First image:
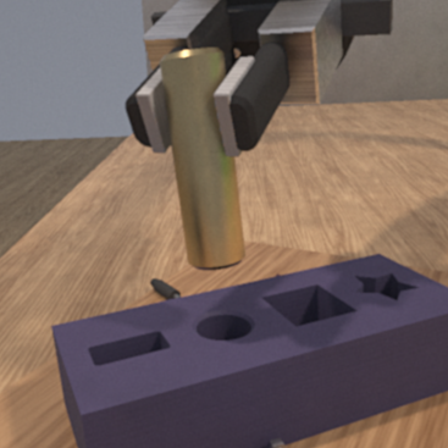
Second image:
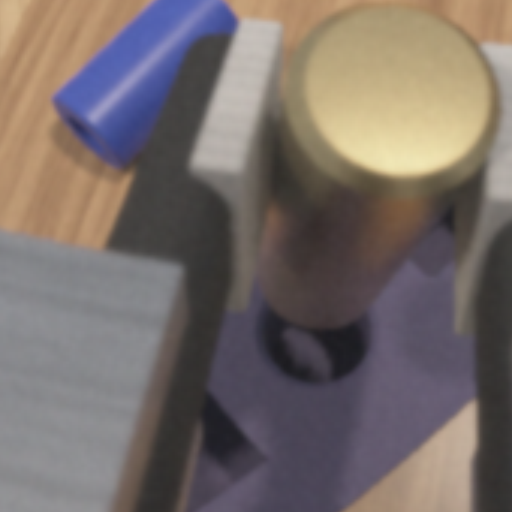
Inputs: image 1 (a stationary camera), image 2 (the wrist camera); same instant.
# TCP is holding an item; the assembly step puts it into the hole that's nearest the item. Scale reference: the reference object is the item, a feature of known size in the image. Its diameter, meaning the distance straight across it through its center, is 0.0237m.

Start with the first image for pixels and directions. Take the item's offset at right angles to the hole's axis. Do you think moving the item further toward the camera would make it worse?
Yes
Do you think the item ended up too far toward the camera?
Yes
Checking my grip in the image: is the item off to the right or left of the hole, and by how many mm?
Left, 1.8 mm
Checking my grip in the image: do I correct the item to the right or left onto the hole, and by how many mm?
Right, 1.8 mm
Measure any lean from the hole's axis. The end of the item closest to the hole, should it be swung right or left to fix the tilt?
It should be swung left.
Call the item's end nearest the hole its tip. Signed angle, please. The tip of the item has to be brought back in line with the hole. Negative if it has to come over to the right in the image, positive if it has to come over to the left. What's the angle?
5°
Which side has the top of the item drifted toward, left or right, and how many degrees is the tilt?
Left, 5°
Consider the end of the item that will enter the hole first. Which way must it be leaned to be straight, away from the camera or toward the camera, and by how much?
Away from the camera, 5°
